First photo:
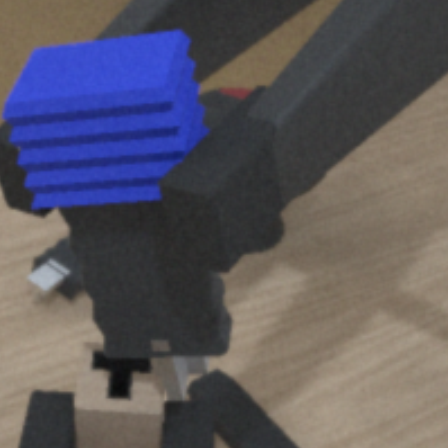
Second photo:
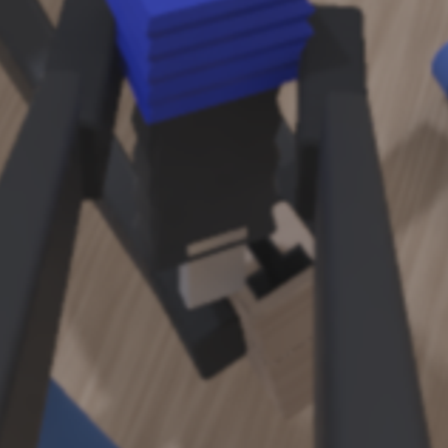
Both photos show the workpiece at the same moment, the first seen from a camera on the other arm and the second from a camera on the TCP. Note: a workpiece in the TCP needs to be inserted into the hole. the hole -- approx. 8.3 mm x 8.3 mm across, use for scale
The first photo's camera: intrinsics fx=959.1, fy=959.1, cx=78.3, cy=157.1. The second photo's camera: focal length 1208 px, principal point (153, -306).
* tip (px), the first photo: (180, 381)
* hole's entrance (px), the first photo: (121, 374)
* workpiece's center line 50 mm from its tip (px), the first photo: (101, 89)
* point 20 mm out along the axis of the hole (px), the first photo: (120, 277)
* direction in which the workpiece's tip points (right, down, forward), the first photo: [0.24, 0.82, 0.52]
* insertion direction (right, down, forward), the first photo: [0.03, 0.80, 0.59]
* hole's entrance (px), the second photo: (269, 257)
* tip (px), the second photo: (204, 275)
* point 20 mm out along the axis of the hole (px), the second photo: (239, 159)
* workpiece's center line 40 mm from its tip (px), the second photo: (207, 47)
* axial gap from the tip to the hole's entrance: 2 mm
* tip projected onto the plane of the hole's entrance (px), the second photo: (207, 282)
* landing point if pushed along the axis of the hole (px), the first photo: (179, 388)

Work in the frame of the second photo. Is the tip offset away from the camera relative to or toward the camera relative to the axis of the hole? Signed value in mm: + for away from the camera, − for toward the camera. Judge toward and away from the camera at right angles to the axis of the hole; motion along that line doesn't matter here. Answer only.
0

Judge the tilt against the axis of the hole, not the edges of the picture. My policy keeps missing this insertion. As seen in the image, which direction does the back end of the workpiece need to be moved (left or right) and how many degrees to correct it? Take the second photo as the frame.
Left, 13 degrees

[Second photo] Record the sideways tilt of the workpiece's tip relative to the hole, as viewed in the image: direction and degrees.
Left, 13°

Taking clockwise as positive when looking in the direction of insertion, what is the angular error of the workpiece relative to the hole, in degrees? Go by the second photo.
6°

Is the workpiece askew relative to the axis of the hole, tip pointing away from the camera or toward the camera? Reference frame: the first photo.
toward

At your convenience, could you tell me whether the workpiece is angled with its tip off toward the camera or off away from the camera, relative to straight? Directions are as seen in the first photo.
Toward

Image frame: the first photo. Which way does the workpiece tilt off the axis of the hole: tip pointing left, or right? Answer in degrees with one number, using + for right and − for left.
13
